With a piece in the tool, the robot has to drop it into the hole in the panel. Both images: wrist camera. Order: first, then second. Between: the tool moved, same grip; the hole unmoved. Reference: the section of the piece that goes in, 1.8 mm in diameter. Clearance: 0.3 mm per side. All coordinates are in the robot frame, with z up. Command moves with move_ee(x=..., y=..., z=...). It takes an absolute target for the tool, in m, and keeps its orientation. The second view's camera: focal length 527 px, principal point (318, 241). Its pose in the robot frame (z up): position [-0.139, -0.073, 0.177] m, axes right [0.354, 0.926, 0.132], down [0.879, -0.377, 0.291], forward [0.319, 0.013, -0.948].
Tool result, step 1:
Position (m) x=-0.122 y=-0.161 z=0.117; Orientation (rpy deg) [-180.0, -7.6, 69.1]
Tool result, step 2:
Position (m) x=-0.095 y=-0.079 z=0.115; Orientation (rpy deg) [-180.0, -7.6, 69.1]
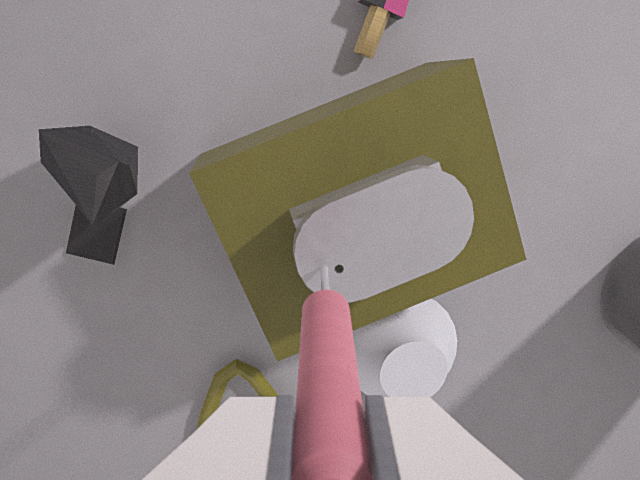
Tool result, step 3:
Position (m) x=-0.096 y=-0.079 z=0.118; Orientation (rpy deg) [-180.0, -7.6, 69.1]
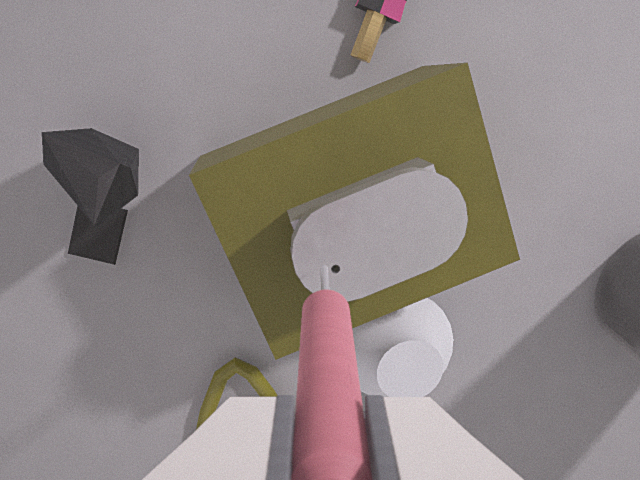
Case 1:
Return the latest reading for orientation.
[-180.0, -7.6, 69.1]
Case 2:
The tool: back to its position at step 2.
move_ee(x=-0.095, y=-0.079, z=0.115)
